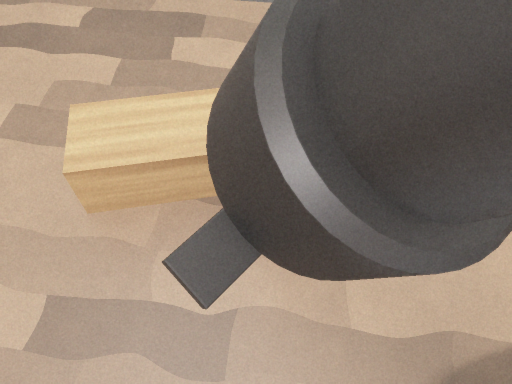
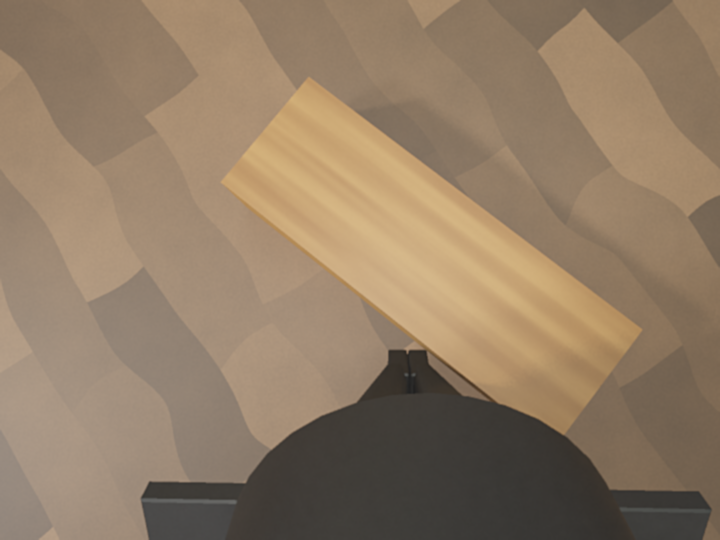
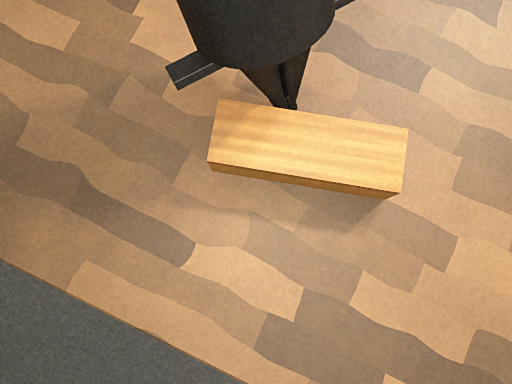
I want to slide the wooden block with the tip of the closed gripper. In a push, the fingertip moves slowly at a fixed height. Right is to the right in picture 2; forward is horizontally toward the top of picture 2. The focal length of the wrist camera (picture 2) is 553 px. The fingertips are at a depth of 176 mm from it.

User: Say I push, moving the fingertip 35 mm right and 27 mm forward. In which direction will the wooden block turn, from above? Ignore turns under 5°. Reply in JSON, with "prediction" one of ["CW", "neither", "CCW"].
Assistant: {"prediction": "CCW"}
